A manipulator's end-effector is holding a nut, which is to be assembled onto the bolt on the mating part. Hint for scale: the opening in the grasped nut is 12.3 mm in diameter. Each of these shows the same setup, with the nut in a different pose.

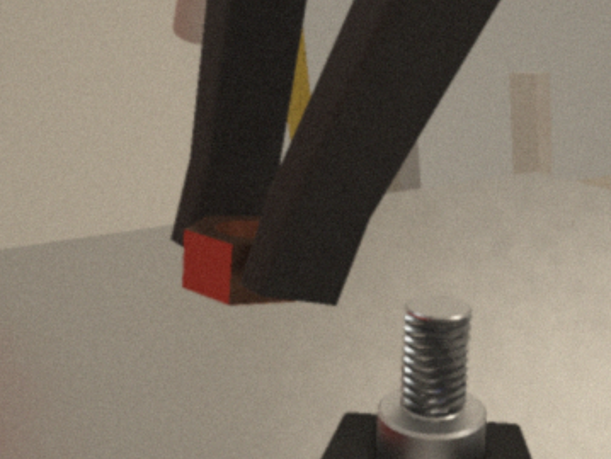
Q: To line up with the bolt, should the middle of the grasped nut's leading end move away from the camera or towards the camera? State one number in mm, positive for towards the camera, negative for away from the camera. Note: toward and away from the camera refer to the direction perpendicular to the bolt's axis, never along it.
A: +6.2

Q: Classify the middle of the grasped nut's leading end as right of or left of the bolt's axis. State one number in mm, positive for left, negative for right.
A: +32.4

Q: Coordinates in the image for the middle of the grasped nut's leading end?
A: (249, 286)

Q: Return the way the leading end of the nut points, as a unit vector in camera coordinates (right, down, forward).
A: [-0.11, 0.97, 0.21]

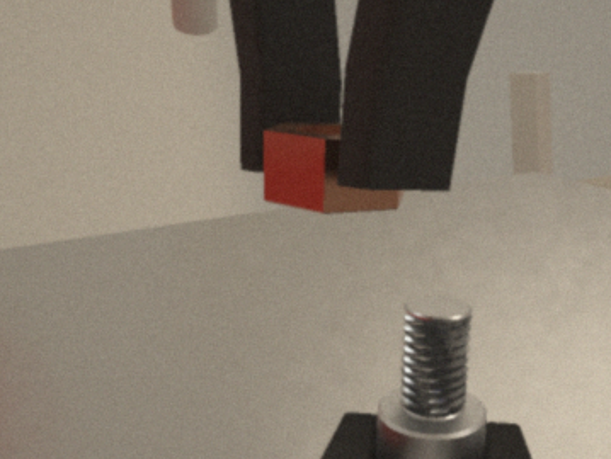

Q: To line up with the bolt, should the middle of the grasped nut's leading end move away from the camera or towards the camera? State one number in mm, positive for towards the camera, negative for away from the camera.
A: -8.9

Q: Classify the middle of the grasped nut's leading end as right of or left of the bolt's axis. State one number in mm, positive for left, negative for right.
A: +16.8

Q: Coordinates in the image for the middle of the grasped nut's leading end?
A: (337, 198)

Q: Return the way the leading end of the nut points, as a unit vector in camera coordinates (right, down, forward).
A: [-0.05, 0.97, 0.23]

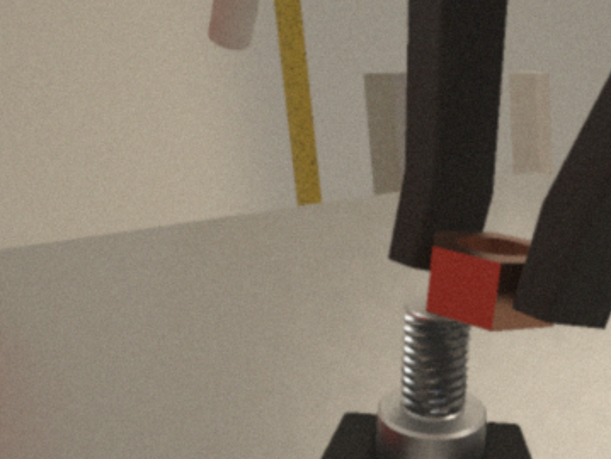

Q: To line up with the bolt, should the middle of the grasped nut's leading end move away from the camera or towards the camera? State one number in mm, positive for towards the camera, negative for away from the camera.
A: -8.6

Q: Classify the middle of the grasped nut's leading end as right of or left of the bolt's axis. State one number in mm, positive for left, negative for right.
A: -8.0

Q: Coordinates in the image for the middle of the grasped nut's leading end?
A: (487, 308)

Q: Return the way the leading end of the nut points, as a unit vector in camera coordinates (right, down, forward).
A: [-0.11, 0.98, 0.18]

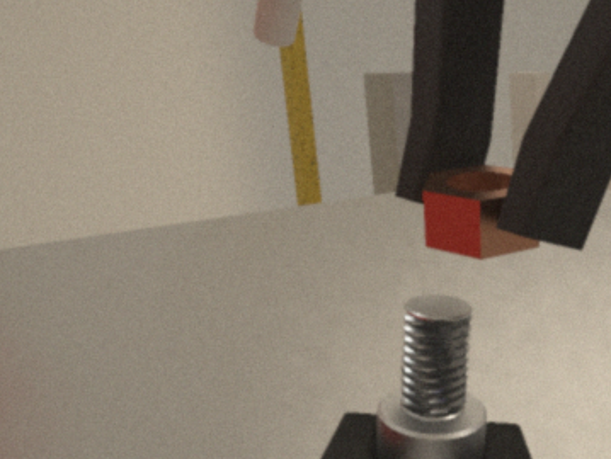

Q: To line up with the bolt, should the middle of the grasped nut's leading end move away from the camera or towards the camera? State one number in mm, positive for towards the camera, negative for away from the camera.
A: +7.3

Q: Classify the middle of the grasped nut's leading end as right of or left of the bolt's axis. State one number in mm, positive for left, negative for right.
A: -6.9

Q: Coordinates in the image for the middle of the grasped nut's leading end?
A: (482, 236)

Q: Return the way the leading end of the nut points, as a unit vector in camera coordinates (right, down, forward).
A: [0.04, 0.94, 0.33]

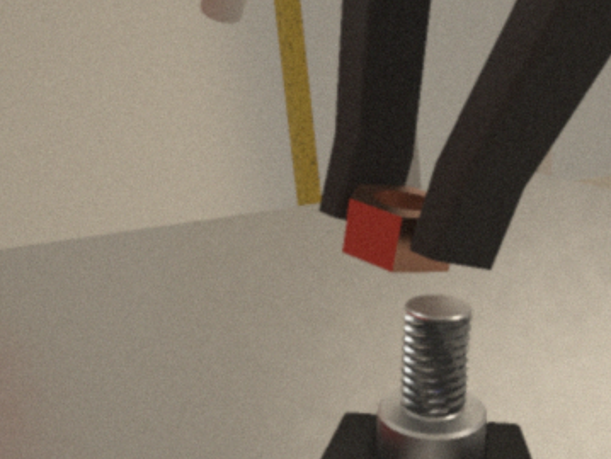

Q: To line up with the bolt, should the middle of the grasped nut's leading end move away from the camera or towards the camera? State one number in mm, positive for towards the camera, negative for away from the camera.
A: +11.8

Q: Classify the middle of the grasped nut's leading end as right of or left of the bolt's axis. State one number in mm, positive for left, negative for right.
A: +7.7

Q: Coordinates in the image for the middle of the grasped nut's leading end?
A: (397, 253)

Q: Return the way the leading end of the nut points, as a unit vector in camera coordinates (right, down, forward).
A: [-0.17, 0.94, 0.28]
